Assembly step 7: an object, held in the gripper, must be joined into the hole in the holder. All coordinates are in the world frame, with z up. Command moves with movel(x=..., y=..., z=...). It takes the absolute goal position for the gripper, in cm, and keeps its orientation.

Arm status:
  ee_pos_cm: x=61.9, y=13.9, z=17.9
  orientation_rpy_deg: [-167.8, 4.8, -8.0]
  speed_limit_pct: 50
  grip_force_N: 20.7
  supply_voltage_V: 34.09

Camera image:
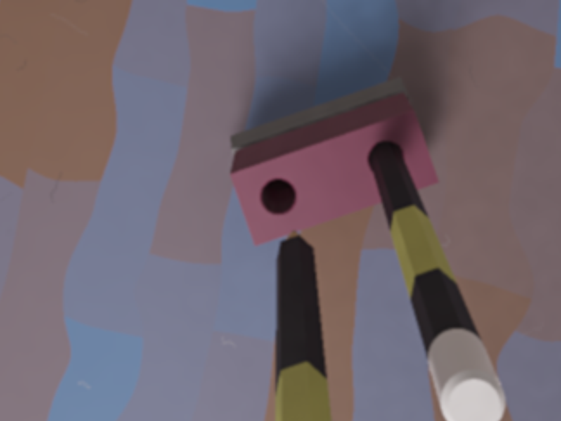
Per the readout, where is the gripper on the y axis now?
13.9 cm
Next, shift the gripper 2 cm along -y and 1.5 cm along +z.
movel(x=61.9, y=11.9, z=19.4)
